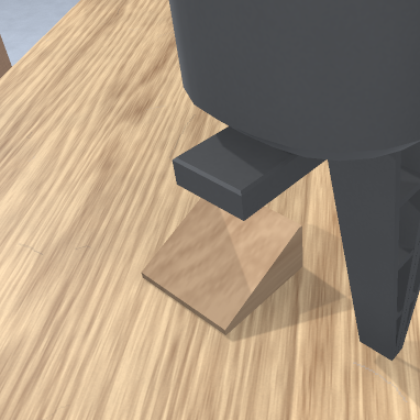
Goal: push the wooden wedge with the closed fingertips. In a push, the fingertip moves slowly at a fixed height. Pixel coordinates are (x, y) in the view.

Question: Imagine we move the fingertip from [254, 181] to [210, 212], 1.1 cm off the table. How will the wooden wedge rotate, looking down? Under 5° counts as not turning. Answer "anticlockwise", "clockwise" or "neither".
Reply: anticlockwise
